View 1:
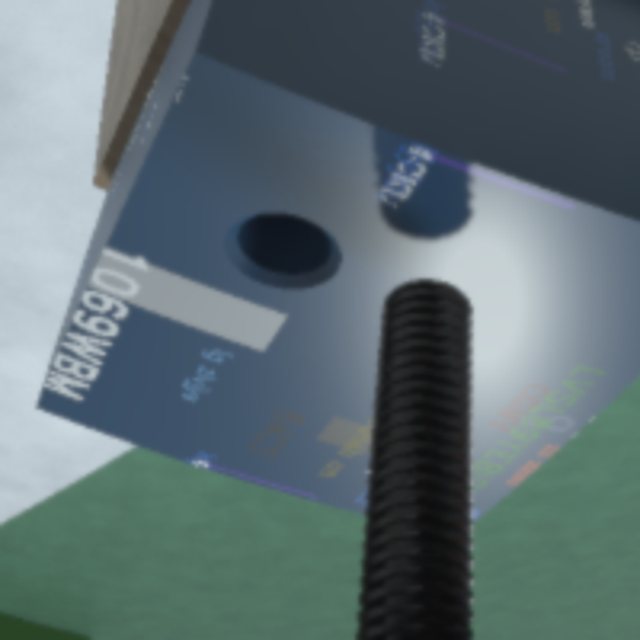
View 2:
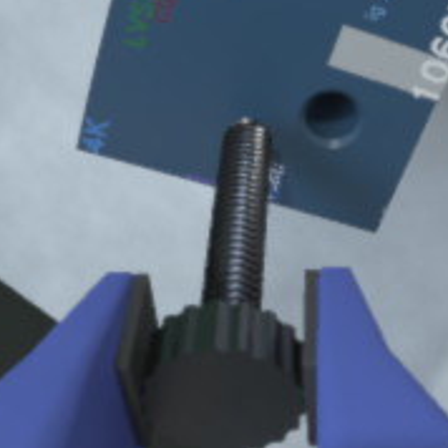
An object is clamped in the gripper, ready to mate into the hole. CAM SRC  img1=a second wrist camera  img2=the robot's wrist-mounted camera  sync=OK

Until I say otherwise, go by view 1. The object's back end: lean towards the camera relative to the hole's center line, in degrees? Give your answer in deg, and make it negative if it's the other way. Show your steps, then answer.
Tip at (427, 307)
30 mm back along its center line: (418, 533)
If it were straight, that would be at (418, 550)
The difference has a component of 15.5 px towards the camera
At about 4.67 px/mm, that's 15.5 / 4.67 = 3.3 mm
Its back end leans asin(3.3 / 30) = 6° that way, so its tip points away from the camera
Final answer: 6
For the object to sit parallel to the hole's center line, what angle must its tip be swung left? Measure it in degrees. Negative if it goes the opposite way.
1
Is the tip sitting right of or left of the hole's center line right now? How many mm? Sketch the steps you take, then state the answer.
Tip at (427, 307), hole at (282, 252)
Gap along the axis ≈ 6.4 mm
Pushed straight in, it lands at (429, 264)
Its miss has a component of 147.2 px right
Scale that way ≈ 8.89 px/mm
Offset = 147.2 / 8.89 = 16.6 mm
Final answer: Right, 16.6 mm
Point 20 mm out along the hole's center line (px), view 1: (259, 395)
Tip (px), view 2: (247, 138)
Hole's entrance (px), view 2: (331, 118)
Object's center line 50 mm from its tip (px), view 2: (229, 321)
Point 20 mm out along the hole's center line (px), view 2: (331, 167)
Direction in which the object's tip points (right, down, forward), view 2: [-0.08, -0.72, 0.69]
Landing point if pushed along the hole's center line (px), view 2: (250, 124)
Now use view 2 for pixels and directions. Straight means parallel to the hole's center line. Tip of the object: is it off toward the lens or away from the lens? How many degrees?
Toward the lens, 6°
